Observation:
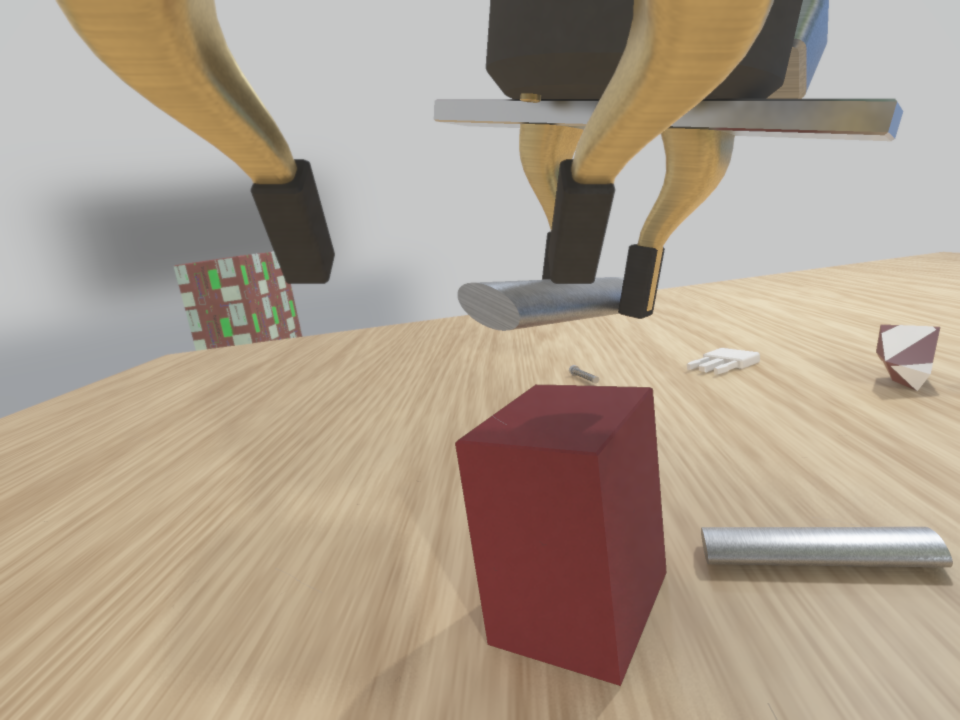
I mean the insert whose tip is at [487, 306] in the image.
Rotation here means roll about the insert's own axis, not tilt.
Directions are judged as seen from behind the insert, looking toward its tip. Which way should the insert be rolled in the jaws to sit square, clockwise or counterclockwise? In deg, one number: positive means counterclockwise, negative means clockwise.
-9

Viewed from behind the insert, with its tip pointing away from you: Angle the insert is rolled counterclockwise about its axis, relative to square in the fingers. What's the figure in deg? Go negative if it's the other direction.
9
